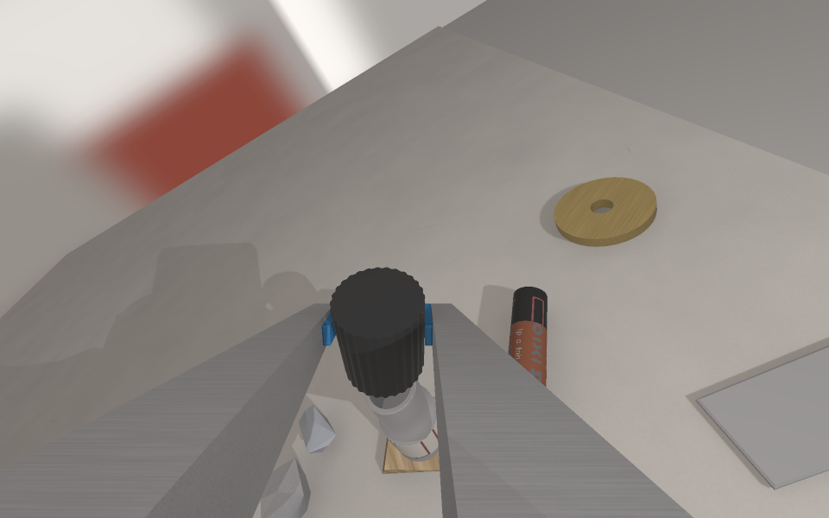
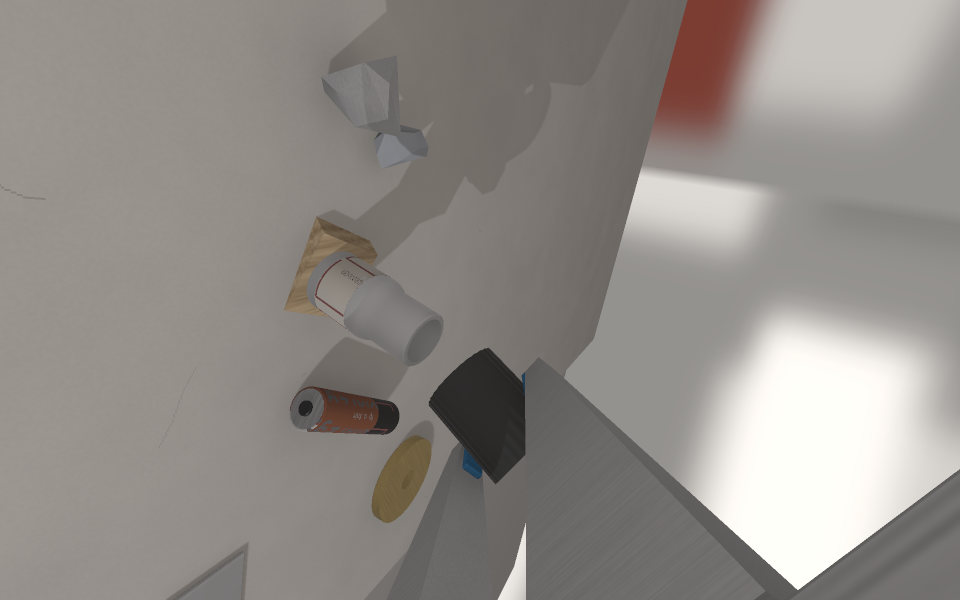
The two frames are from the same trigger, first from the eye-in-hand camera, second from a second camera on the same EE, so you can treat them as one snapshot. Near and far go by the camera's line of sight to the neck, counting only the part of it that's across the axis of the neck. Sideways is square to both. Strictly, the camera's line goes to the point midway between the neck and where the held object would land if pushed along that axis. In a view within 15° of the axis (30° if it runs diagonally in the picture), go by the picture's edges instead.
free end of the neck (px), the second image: (424, 340)

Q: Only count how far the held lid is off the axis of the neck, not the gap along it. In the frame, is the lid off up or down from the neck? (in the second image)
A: down

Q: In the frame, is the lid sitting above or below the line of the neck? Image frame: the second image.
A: Below
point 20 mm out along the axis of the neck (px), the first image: (368, 354)
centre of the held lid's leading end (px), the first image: (384, 360)
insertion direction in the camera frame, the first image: [0.25, 0.70, 0.66]
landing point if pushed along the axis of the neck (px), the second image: (421, 350)
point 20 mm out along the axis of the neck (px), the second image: (479, 377)
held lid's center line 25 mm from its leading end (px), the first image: (378, 303)
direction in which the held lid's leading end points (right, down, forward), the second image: [-0.68, -0.67, 0.31]
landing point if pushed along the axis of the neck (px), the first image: (399, 383)
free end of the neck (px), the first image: (389, 386)

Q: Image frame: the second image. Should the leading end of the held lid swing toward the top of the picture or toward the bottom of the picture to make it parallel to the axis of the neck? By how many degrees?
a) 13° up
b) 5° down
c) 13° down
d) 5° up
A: c

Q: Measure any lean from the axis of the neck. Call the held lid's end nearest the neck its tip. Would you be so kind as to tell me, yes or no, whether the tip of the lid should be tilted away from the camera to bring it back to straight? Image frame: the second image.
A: Yes

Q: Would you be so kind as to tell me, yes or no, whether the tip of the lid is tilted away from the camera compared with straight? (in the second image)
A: No
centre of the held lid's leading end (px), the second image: (460, 377)

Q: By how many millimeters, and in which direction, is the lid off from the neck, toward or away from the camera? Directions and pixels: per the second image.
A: 1.6 mm away from the camera
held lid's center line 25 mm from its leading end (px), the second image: (523, 446)
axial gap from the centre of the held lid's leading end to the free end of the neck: 14.8 mm

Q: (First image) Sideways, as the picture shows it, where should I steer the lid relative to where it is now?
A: Further left

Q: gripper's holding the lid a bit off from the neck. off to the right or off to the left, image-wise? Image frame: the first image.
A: to the right
